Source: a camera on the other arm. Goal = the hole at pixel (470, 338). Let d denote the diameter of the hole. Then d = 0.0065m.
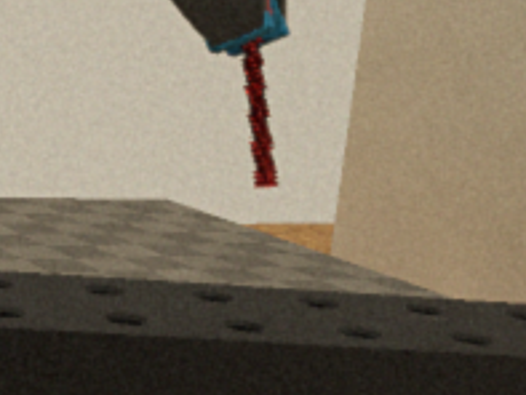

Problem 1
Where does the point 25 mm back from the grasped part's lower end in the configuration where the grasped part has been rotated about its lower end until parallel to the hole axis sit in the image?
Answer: (283,55)
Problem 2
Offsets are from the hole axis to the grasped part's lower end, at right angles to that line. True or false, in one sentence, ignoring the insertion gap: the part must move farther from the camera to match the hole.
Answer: False, it must not move farther from the camera.
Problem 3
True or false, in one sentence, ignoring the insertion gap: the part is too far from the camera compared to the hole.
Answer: True, it is too far from the camera.
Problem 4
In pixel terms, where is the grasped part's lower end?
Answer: (266,186)
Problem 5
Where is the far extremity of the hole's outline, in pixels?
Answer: (469,334)
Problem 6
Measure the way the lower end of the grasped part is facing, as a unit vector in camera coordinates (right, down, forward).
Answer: [0.12, 0.99, 0.10]
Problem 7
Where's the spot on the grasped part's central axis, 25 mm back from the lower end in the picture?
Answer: (251,55)
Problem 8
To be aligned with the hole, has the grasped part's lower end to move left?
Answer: No
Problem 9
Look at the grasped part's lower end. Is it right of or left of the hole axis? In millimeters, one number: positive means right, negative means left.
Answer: -40.7
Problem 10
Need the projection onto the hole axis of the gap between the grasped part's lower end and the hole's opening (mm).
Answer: 22.4 mm
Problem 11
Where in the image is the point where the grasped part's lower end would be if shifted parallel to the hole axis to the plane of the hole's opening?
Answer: (251,301)
